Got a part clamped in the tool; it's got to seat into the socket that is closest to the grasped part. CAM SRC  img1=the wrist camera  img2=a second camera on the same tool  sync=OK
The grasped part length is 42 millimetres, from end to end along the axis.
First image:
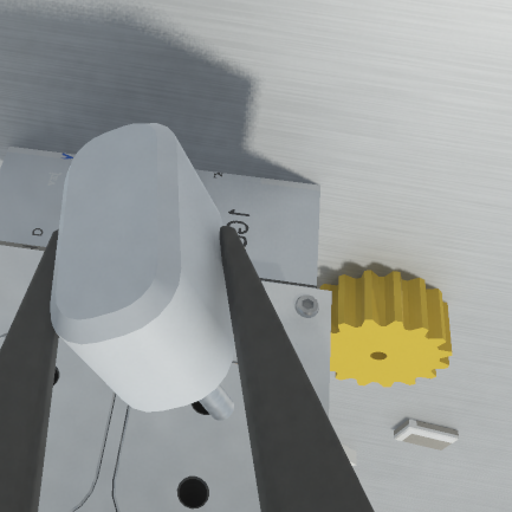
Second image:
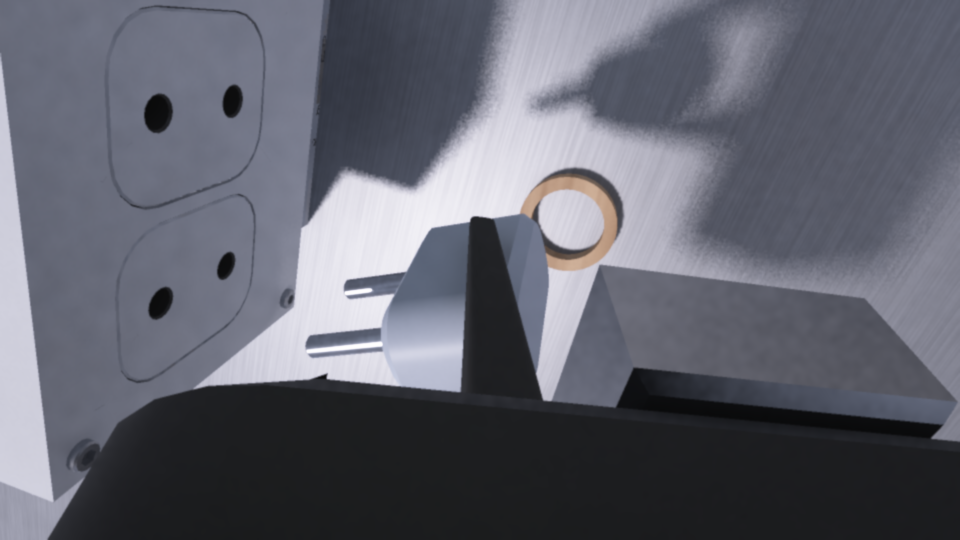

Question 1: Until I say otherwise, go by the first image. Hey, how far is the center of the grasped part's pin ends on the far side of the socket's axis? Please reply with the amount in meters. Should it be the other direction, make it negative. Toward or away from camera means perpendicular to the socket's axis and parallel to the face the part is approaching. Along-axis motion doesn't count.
+0.006
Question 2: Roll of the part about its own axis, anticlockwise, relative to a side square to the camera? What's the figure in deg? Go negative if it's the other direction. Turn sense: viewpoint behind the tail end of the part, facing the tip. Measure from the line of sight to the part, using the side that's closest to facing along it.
-27
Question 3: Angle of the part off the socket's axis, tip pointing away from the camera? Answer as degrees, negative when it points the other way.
0
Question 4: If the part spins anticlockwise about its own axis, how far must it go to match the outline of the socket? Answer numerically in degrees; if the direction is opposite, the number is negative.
-11
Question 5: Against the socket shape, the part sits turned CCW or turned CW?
CCW
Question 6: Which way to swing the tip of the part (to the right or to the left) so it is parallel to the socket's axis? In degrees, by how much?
left, 25°
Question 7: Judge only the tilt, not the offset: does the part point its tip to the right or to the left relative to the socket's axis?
right
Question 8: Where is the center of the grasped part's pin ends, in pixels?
(219, 360)
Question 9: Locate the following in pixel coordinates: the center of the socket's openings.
(199, 444)
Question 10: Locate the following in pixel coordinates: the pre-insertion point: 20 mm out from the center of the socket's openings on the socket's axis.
(205, 403)
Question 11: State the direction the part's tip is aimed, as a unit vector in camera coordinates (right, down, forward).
[0.42, 0.61, 0.67]
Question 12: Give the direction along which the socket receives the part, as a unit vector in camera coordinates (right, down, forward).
[0.00, 0.61, 0.79]
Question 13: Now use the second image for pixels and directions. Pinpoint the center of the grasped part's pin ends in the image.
(330, 316)
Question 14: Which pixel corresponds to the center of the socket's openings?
(196, 283)
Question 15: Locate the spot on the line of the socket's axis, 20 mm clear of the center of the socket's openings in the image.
(289, 313)
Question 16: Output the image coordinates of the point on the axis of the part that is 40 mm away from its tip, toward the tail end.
(524, 293)
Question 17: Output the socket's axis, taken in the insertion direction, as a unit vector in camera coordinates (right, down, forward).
[-0.95, -0.29, 0.12]
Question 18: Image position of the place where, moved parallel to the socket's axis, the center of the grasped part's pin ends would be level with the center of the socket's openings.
(214, 279)
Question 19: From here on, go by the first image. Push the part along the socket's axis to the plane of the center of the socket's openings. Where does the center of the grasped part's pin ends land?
(210, 419)
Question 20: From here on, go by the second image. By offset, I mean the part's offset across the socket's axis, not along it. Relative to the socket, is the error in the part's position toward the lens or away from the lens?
Away from the lens
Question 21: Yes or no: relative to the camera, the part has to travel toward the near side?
Yes
